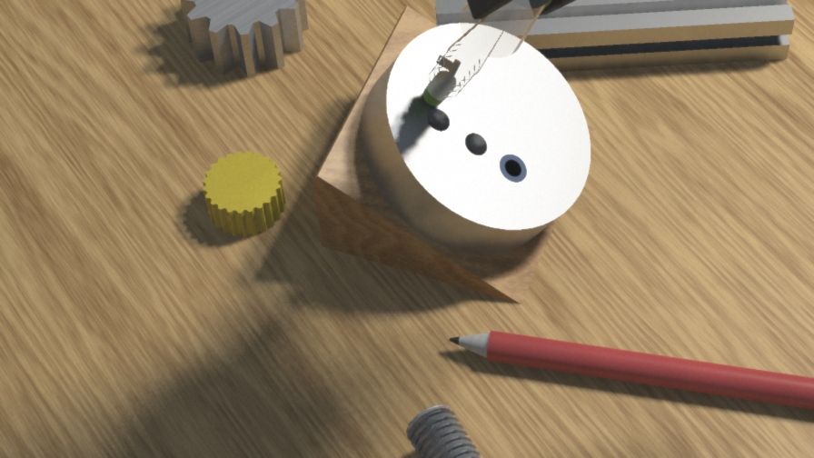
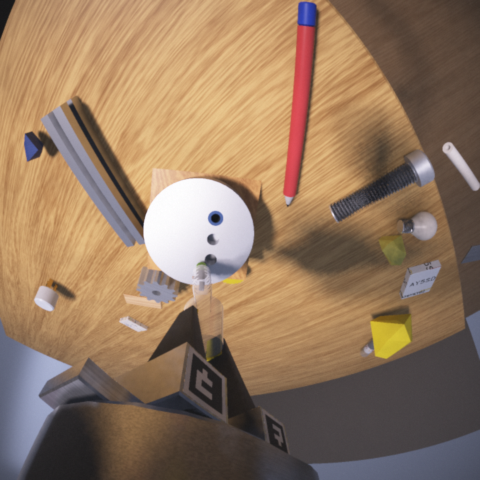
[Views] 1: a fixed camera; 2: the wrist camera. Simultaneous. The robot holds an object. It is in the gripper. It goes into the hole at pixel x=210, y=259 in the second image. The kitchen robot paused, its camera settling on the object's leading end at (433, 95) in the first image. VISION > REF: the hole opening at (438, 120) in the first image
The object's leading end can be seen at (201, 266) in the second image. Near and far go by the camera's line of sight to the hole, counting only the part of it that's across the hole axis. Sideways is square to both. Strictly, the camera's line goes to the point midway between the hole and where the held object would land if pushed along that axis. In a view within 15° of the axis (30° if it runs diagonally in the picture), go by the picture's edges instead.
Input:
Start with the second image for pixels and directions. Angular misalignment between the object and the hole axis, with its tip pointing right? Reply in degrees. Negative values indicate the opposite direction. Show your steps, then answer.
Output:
Tip at (201, 266)
50 mm back along its center line: (204, 312)
If it were straight, that would be at (194, 306)
The difference has a component of 10.5 px right
At about 1.99 px/mm, that's 10.5 / 1.99 = 5.3 mm
Its rear end leans asin(5.3 / 50) = 6° that way, so its tip points left
Answer: -6
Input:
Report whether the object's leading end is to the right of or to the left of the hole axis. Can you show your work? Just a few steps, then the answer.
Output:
Tip at (201, 266), hole at (210, 259)
Gap along the axis ≈ 1.4 mm
Pushed straight in, it lands at (201, 265)
Its miss has a component of 8.2 px left
Scale that way ≈ 1.48 px/mm
Offset = 8.2 / 1.48 = 5.5 mm
Answer: left
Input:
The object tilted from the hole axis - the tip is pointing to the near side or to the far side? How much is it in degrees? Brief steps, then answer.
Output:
If it were straight, the object would be seen about 24° from end-on
It's seen about 28° from end-on
Its rear end leans 28 - 24 = 4° to the far side, so its tip points to the near side
Answer: near side, 4°
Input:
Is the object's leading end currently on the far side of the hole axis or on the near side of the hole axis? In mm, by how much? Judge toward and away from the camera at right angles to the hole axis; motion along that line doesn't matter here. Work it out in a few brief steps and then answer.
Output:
The second image: tip at (201, 266), hole at (210, 259)
The first image: tip at (433, 95), hole at (438, 120)
Let g be the gap along the axis, d the offset away from the second image's camera, and s the offset to the right in the second image
s ≈ -5.6 mm
In the second image it looks 5.4 mm out along the axis: 0.38 g + 0.92 d + 0.04 s = 5.4
In the first image it looks 4.2 mm out along the axis: 0.62 g - 0.17 d - 0.77 s = 4.2
Solving: g = 1.3 mm, d = 5.6 mm
Answer: far side, 5.6 mm
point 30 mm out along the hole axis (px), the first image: (482, 75)
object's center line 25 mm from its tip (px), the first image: (461, 62)
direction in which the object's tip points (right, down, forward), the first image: [-0.33, 0.34, 0.88]
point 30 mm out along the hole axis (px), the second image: (208, 279)
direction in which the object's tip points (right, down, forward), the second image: [-0.16, -0.37, 0.92]
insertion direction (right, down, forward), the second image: [-0.06, -0.31, 0.95]
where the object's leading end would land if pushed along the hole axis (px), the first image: (431, 97)
